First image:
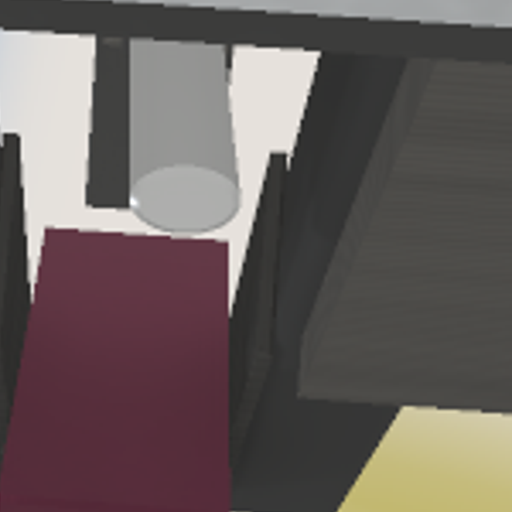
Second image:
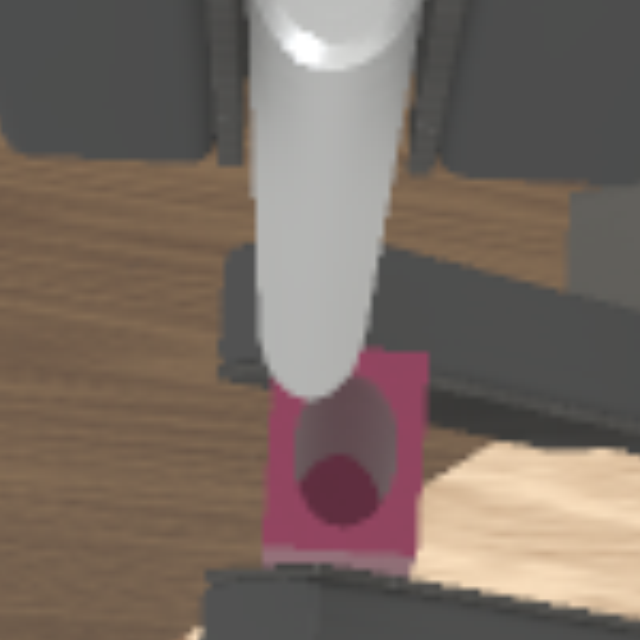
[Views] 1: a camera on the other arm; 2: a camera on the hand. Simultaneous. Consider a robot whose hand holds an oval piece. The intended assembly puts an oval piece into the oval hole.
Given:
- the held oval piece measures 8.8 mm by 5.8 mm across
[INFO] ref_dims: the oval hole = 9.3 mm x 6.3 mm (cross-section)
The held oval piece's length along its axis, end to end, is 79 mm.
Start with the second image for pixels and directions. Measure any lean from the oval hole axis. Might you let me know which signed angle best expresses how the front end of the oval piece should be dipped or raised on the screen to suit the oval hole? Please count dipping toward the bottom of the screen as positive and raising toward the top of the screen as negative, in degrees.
+2°

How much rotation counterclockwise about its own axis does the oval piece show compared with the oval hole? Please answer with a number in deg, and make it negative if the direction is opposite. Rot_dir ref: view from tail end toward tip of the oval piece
0

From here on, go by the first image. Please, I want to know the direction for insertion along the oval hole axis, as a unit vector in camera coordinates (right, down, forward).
[-0.10, 0.61, -0.79]

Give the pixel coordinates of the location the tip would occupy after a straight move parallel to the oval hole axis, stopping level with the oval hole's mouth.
(180, 331)

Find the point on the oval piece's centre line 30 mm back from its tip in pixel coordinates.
(177, 66)

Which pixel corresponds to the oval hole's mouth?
(131, 296)

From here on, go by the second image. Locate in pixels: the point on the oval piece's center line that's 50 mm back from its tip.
(326, 121)

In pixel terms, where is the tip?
(312, 319)

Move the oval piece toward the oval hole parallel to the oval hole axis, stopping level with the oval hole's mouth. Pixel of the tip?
(308, 387)

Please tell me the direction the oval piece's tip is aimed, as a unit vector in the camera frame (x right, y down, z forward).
[0.08, 0.08, 0.99]

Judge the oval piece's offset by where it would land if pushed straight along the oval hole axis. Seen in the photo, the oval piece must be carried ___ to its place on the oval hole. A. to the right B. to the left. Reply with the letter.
A

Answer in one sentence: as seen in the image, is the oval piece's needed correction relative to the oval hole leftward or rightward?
Its needed correction is rightward.

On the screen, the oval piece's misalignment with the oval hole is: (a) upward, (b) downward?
(a) upward

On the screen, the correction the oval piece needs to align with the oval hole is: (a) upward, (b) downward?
(b) downward

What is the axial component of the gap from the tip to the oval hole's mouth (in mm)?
21 mm

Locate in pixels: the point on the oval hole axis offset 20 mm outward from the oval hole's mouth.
(353, 392)

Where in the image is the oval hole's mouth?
(345, 449)

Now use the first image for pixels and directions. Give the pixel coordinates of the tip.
(185, 203)

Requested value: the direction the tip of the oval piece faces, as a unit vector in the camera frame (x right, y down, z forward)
[-0.06, 0.61, -0.79]

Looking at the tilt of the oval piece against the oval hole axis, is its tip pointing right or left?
Right

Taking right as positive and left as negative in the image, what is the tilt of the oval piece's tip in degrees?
2°
